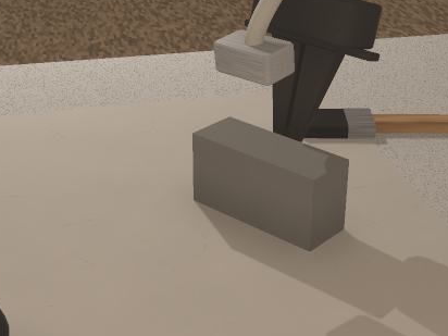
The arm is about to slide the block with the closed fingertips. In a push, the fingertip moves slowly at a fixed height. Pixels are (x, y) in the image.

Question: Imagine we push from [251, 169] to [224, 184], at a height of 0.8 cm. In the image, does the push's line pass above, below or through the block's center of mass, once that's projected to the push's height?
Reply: Above it

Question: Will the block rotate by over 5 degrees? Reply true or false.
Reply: true
